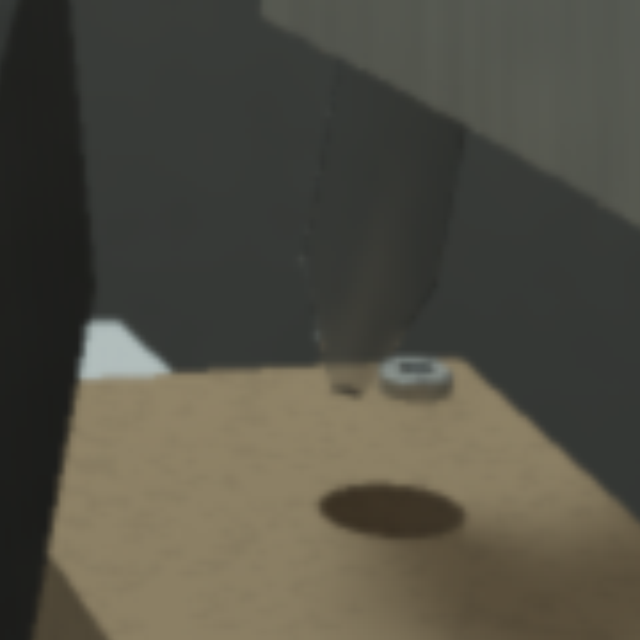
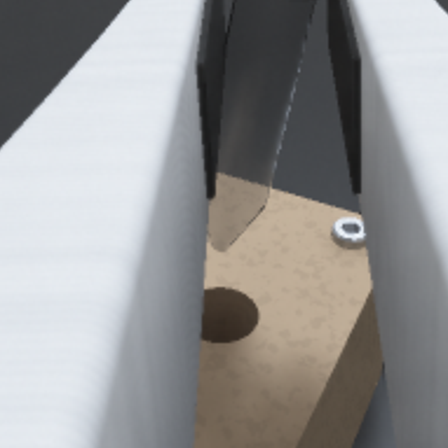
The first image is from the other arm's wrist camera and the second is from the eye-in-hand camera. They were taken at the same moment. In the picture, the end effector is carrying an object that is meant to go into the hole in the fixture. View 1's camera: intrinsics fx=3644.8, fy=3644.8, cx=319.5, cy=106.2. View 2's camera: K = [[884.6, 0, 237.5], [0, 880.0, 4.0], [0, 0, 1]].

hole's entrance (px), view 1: (392, 510)
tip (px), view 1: (346, 391)
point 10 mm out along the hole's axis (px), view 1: (404, 358)
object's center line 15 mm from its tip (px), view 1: (390, 158)
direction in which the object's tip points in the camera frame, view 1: [-0.18, 0.97, 0.16]
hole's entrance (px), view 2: (220, 314)
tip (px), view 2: (219, 245)
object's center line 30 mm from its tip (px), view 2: (269, 24)
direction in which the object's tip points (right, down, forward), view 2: [-0.18, 0.90, 0.40]
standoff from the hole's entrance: 6.6 mm
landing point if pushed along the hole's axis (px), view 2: (218, 288)
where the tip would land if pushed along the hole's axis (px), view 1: (339, 490)
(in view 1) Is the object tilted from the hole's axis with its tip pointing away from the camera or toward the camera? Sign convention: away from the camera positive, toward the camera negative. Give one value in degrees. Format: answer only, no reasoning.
-6
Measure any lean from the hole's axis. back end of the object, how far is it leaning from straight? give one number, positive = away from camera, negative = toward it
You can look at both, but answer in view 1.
+6°
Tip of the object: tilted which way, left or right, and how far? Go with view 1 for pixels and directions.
6° to the left
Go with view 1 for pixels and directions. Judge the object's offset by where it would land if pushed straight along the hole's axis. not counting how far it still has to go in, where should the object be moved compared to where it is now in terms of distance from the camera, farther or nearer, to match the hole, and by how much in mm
nearer, 2.8 mm
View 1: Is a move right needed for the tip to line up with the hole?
yes
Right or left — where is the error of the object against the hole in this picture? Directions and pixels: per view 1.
Left
